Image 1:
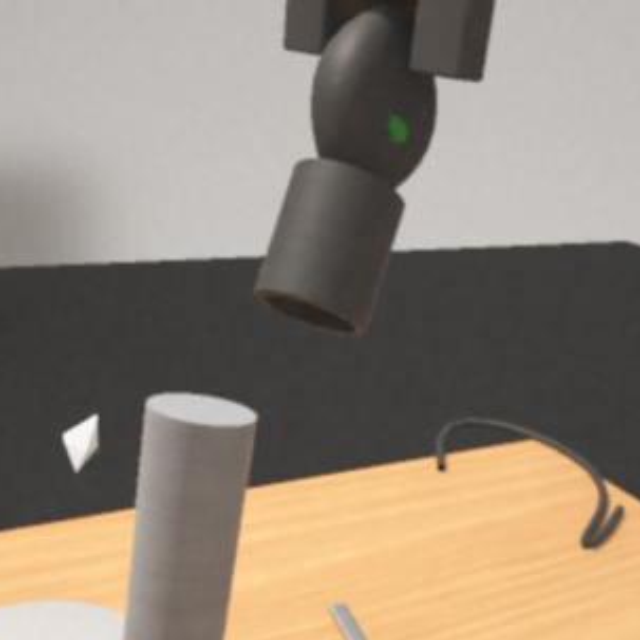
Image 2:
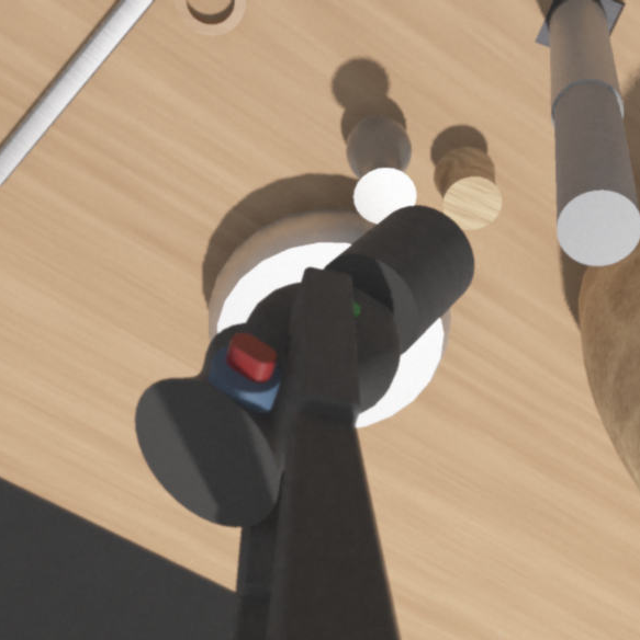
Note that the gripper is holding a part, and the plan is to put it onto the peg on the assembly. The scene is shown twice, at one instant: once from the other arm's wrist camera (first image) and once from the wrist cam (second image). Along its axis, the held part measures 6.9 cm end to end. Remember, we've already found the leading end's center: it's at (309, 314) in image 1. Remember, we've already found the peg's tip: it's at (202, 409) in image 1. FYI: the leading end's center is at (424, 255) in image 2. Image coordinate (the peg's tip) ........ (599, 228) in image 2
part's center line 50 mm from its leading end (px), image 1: (398, 35)
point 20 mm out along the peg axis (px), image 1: (220, 264)
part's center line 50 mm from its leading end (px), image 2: (277, 388)
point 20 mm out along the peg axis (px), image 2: (604, 276)
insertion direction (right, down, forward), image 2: [0.18, -0.49, 0.86]
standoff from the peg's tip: 11.9 mm
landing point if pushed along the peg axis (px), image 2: (430, 228)
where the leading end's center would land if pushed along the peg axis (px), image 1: (298, 382)
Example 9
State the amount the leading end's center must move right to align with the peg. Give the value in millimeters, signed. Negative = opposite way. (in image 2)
31.2
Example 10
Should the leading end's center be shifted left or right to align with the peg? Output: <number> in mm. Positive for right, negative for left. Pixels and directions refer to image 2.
31.2
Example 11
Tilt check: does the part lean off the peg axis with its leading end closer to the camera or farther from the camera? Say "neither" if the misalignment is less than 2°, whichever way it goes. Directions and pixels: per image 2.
neither
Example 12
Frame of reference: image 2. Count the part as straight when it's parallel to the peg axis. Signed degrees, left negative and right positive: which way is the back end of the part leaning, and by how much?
-21°
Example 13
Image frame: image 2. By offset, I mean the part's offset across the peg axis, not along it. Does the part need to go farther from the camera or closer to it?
Closer to the camera, by 1.3 mm.
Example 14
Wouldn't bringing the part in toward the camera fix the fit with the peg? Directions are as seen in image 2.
Yes
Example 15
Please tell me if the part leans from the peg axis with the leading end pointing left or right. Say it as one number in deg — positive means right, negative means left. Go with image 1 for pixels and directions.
-9
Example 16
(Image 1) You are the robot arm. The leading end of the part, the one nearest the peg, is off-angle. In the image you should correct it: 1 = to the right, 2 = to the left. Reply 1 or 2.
1
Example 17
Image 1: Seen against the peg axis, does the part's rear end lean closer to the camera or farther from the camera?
farther
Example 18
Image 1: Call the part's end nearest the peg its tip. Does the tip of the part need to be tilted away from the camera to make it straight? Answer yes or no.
yes
